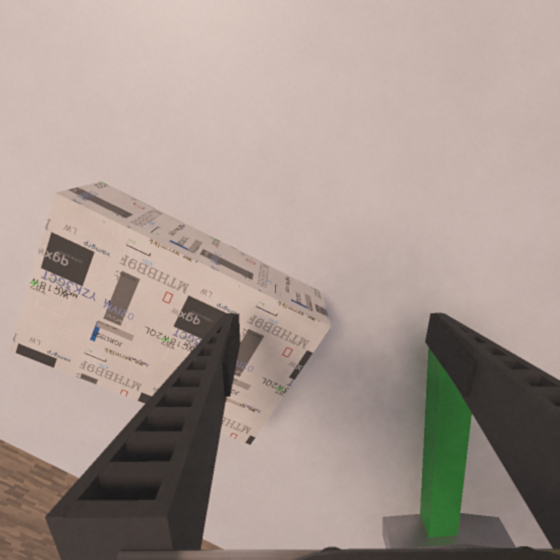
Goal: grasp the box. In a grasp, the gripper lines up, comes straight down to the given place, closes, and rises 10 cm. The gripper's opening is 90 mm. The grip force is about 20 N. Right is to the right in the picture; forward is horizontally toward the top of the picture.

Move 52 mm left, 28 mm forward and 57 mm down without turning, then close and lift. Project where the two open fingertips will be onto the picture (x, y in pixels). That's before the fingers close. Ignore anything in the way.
[161, 238] and [311, 238]

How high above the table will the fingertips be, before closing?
27 mm

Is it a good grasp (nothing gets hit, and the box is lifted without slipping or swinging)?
No

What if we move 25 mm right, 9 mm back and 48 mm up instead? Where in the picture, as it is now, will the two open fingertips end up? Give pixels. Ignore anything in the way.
[296, 417] and [543, 416]
